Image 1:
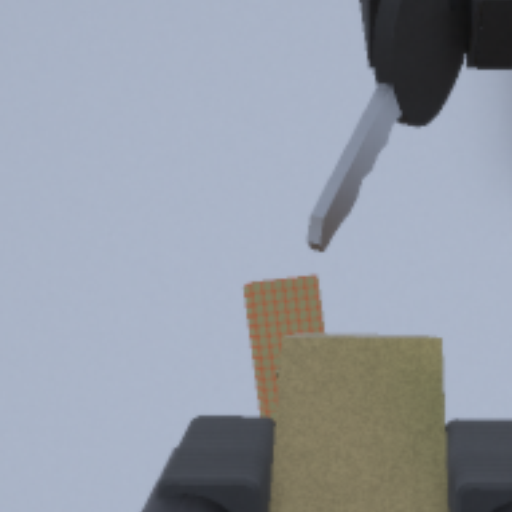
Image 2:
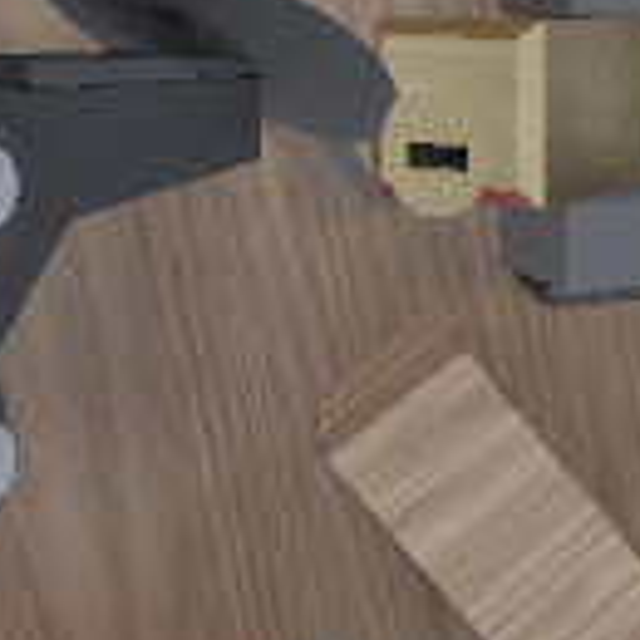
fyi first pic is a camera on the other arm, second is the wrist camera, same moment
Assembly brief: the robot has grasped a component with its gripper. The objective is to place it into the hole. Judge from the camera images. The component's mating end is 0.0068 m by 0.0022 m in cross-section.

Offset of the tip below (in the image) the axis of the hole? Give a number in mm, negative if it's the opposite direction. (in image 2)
2.6
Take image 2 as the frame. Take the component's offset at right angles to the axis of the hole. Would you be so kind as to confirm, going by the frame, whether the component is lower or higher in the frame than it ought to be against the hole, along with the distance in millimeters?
Lower, 2.6 mm
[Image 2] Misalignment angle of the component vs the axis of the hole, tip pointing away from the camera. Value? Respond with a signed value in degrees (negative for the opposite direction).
20
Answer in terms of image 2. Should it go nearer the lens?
No
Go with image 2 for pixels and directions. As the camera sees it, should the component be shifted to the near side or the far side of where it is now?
the far side
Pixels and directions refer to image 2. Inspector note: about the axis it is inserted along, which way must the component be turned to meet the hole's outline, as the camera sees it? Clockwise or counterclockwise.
counterclockwise
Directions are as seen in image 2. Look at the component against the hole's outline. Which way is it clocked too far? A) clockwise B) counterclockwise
A
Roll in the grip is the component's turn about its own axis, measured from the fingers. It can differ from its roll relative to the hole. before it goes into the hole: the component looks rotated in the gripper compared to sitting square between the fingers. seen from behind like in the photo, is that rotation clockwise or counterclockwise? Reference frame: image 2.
clockwise
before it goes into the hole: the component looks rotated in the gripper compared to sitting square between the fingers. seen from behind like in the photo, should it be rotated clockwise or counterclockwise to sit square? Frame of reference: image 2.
counterclockwise
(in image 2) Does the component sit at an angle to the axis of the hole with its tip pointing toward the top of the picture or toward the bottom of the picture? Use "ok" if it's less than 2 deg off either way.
down
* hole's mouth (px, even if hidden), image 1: [325, 377]
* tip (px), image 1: [315, 247]
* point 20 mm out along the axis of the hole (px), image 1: [330, 263]
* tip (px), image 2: [354, 198]
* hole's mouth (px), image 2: [436, 156]
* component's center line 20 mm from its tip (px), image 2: [294, 128]
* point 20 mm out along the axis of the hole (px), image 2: [335, 173]
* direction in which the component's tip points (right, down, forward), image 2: [0.16, 0.40, 0.90]
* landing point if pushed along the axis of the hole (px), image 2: [457, 178]
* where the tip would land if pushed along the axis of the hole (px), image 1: [309, 365]
